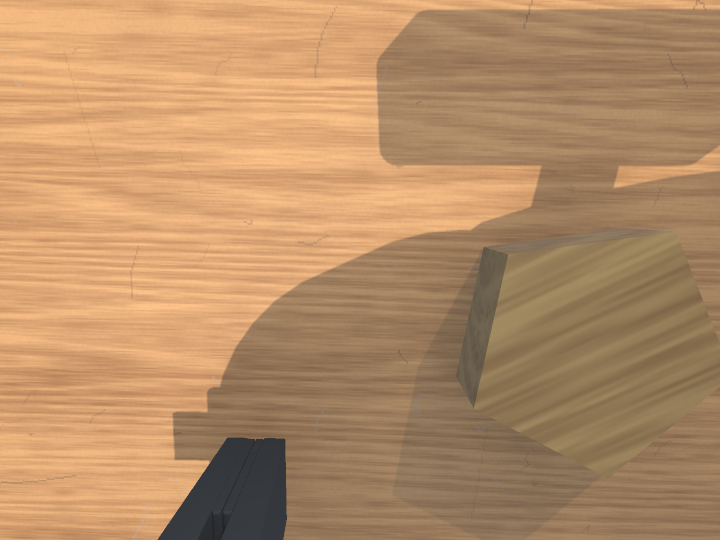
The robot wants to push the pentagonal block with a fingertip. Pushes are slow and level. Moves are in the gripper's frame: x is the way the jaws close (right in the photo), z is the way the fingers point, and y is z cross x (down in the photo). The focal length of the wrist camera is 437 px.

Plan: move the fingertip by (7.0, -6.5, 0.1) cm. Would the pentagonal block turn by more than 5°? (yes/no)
yes
